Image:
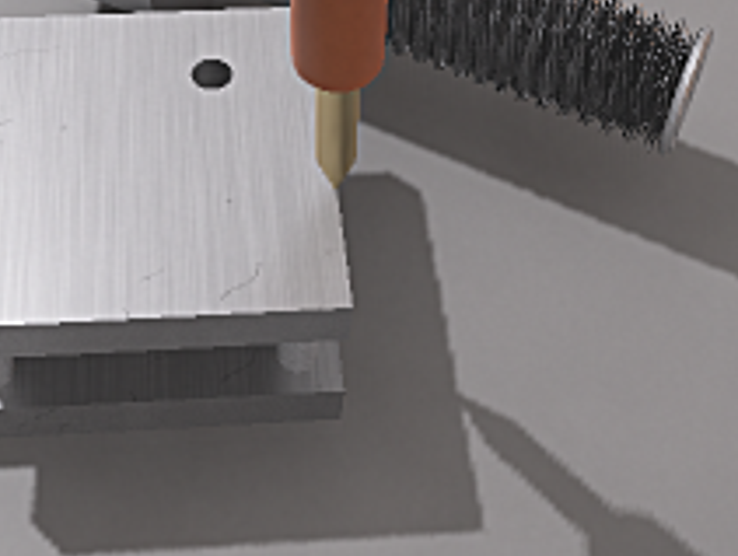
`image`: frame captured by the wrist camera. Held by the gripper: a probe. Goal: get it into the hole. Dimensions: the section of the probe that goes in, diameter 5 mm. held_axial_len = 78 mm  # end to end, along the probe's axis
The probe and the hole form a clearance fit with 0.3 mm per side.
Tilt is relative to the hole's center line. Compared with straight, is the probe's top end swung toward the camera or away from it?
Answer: The top end is swung toward the camera.

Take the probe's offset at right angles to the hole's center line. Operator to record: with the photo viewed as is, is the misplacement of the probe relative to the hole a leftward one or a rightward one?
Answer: Rightward

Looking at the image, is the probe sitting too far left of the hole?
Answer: No

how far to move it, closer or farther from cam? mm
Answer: farther, 18 mm

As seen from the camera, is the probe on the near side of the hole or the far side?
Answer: near

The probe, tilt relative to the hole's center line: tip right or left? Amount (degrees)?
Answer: 2° right

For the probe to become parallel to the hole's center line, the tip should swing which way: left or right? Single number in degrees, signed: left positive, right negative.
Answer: 2

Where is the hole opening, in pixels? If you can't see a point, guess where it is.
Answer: (211, 74)

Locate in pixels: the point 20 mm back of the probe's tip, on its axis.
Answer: (336, 97)

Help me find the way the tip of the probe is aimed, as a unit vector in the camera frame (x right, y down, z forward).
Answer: [0.03, 0.66, 0.75]

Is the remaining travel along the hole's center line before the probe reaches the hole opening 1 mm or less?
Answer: Yes

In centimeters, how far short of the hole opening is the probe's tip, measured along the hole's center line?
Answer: 0.0 cm

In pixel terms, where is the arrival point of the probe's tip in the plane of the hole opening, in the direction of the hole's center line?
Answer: (335, 187)

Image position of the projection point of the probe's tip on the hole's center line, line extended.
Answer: (211, 73)
